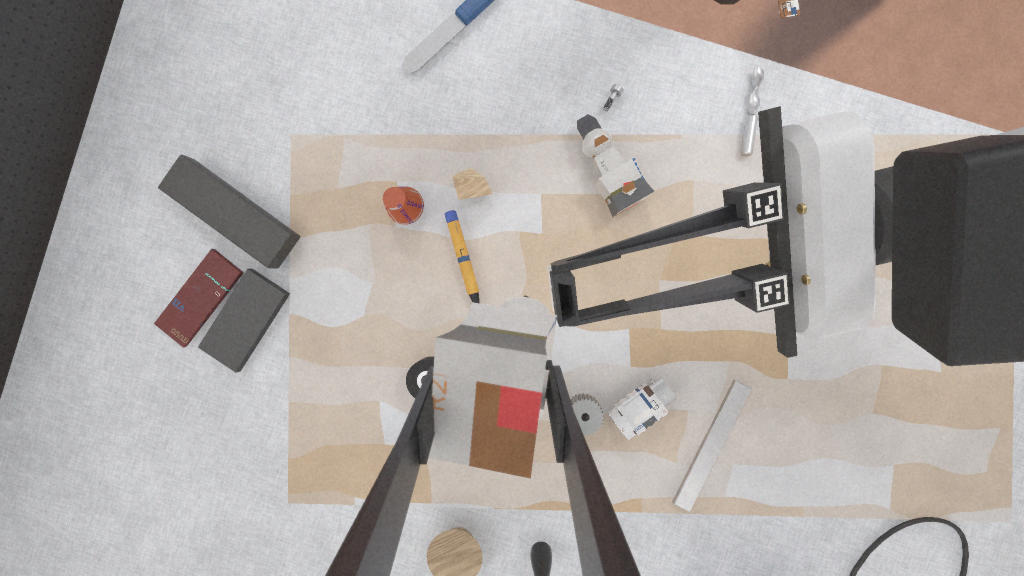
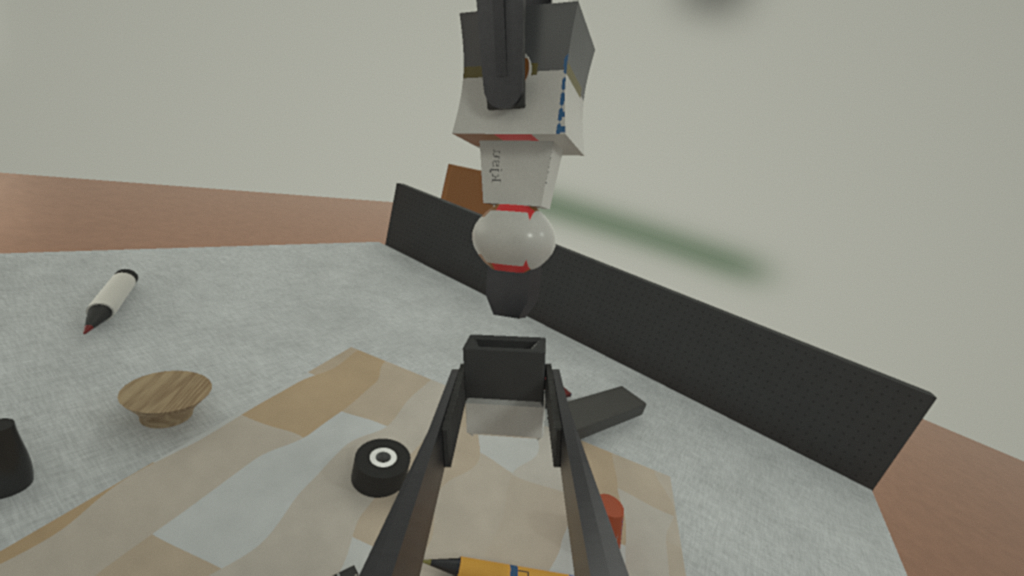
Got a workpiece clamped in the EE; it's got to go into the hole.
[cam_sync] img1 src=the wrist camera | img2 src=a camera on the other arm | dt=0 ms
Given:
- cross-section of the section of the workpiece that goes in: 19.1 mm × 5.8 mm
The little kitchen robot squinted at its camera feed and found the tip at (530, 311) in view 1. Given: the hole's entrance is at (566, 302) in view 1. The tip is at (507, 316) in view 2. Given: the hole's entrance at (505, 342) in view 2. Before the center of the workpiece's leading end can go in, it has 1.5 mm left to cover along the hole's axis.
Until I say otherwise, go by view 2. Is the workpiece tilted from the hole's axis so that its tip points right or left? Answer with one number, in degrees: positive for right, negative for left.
-5
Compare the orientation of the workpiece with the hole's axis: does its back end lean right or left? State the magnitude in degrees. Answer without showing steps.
Right, 5°
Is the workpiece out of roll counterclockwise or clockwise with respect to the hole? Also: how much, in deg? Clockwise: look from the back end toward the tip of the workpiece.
Clockwise, 14°
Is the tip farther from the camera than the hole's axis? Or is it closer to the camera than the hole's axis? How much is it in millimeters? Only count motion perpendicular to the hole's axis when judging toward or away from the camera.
Farther, 18 mm
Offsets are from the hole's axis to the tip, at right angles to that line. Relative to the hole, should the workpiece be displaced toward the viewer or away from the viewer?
Toward the viewer
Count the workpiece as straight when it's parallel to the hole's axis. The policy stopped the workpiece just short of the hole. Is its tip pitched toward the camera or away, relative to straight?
Its tip is pitched toward the camera.
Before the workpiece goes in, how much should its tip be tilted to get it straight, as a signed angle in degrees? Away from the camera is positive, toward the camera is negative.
+10°
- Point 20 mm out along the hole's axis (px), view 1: (573, 316)
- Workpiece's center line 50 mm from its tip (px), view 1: (512, 351)
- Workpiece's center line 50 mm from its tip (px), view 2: (520, 166)
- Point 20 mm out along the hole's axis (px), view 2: (504, 278)
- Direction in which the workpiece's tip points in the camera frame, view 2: [-0.09, 0.99, 0.13]
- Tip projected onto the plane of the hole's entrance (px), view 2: (507, 320)
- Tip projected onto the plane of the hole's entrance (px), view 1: (530, 310)
